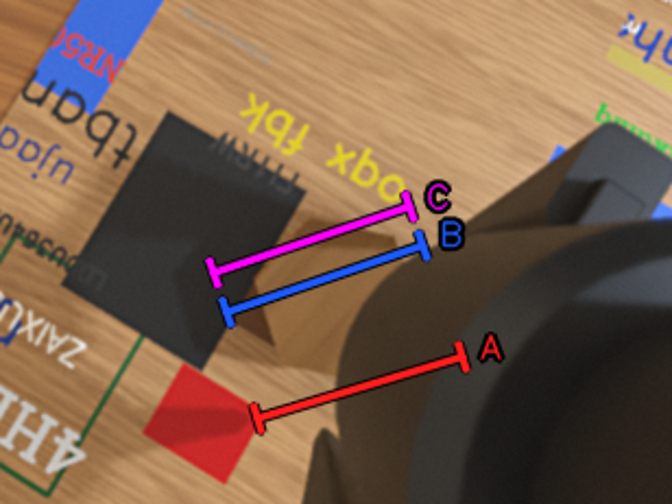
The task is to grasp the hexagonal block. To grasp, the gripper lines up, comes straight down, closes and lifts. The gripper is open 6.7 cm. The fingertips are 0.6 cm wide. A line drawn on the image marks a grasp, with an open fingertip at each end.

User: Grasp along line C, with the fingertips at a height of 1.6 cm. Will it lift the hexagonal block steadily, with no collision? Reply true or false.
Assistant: false
